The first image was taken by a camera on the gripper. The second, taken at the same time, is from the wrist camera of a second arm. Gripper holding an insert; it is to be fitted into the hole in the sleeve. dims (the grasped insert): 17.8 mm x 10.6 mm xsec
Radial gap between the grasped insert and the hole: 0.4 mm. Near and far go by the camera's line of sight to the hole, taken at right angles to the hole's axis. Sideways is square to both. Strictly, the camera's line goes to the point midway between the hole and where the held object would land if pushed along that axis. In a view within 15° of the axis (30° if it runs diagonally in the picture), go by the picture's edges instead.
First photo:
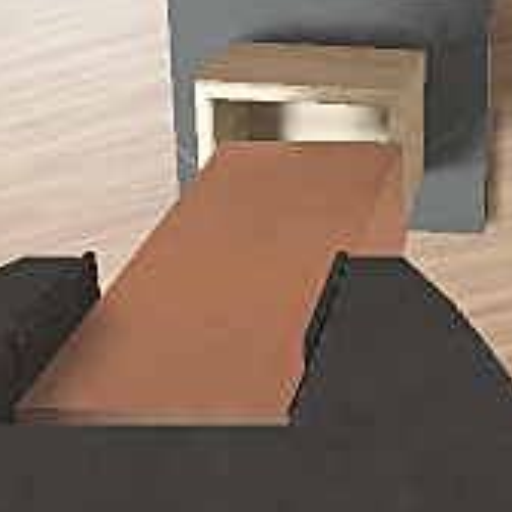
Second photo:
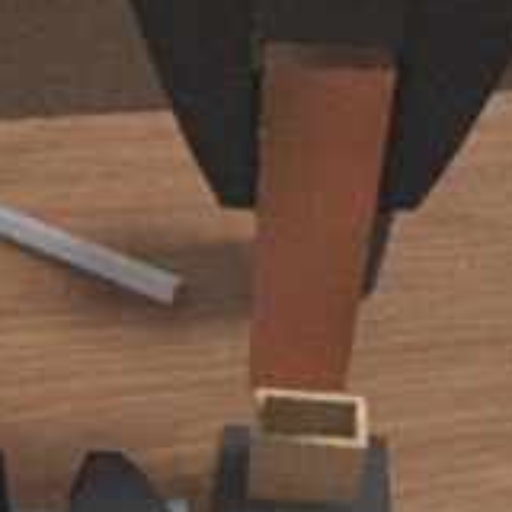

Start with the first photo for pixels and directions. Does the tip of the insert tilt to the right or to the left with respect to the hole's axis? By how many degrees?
0 deg

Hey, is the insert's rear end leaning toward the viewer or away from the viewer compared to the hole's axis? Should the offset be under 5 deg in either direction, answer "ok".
ok
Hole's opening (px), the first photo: x=300, y=155
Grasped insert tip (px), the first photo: x=316, y=191
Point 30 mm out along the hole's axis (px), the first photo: x=233, y=265
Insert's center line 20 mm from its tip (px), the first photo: x=273, y=270
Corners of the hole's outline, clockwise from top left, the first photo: x=211, y=99, x=388, y=108, x=388, y=210, x=216, y=201
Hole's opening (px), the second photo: x=309, y=415
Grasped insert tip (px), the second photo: x=296, y=373
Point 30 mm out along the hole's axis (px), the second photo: x=326, y=283
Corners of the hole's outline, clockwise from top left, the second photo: x=264, y=393, x=356, y=401, x=357, y=439, x=260, y=431
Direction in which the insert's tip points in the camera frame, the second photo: [-0.02, 0.73, 0.69]
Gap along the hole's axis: 10.2 mm
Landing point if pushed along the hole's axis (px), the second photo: x=291, y=413
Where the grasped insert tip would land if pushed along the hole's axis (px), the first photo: x=334, y=158
